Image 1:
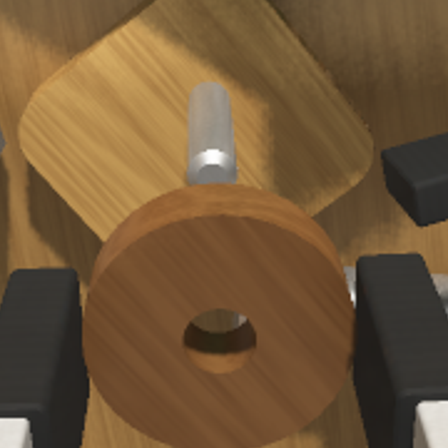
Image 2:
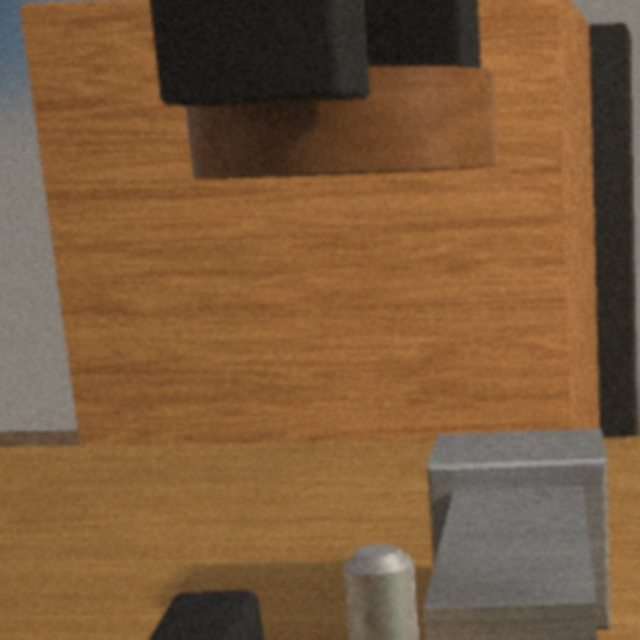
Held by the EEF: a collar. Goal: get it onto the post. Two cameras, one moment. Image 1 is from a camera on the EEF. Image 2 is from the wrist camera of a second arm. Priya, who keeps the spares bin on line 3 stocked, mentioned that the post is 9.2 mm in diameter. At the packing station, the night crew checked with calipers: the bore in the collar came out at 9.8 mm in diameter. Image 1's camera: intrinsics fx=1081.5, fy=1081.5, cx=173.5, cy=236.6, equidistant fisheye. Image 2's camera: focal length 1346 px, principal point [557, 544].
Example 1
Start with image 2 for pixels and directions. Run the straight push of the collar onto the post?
Yes. It's lined up and straight, so guide it straight on.
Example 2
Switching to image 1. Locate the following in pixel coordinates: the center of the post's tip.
[212, 177]
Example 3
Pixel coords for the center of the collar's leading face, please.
[218, 302]
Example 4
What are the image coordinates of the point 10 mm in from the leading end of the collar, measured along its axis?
[219, 338]
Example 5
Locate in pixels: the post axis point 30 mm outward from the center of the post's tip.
[215, 248]
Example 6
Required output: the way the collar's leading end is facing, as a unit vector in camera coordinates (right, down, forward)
[0.02, -0.42, 0.91]
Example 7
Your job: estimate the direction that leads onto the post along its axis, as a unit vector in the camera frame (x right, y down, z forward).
[0.02, -0.42, 0.91]
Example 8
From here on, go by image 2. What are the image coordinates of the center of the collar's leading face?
[347, 172]
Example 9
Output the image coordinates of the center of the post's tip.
[377, 550]
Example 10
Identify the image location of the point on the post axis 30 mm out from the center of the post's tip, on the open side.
[359, 320]
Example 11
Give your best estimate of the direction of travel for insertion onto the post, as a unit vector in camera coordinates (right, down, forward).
[0.03, 0.96, 0.28]
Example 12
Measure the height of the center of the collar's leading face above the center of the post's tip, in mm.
47.9
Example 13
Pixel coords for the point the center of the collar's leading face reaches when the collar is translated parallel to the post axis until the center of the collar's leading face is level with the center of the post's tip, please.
[376, 550]
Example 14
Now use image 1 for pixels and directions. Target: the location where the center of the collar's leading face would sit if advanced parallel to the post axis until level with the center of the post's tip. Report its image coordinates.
[213, 178]
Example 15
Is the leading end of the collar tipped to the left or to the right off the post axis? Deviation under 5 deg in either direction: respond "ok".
ok
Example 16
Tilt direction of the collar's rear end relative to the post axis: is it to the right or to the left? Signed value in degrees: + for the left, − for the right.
-0.1
